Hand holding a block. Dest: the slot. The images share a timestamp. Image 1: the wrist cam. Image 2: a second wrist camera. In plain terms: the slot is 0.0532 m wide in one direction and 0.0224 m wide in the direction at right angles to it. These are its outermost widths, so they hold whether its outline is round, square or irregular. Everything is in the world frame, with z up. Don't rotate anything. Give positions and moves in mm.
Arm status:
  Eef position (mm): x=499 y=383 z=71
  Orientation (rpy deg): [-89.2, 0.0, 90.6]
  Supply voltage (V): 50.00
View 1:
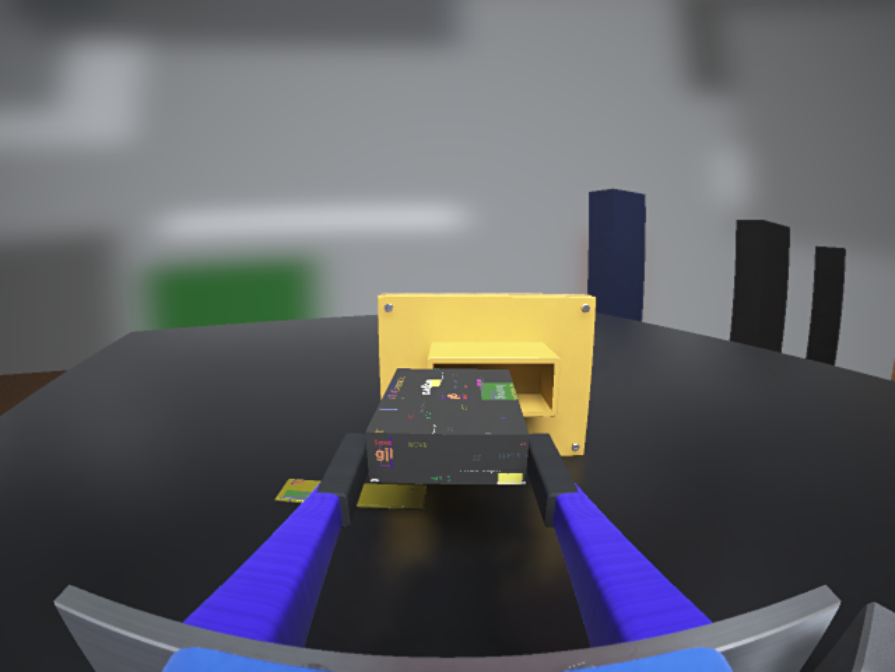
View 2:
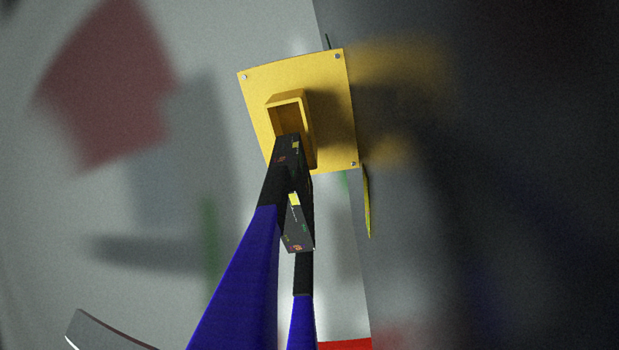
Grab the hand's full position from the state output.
x=499 y=383 z=71
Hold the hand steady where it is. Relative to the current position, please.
x=0 y=0 z=0
